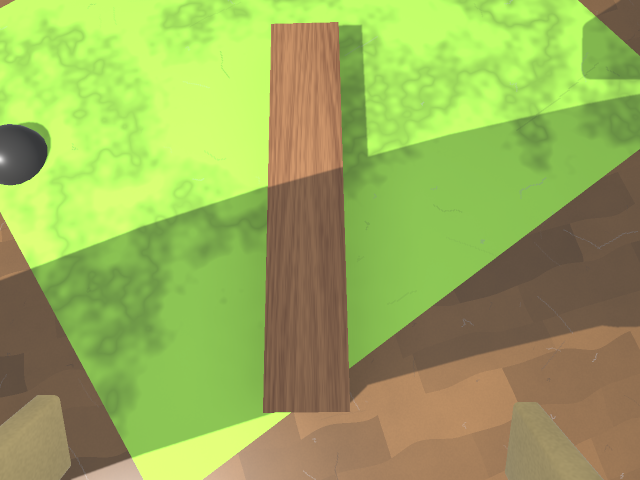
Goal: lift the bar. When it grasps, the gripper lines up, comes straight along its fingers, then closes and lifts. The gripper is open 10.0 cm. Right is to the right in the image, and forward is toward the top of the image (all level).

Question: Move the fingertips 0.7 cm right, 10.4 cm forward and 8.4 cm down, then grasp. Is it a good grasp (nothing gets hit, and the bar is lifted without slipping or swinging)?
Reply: Yes.

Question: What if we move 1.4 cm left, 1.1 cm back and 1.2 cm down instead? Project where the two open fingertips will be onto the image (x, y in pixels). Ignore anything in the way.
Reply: (32, 471) and (438, 479)

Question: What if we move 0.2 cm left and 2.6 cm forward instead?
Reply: (75, 316) and (488, 321)
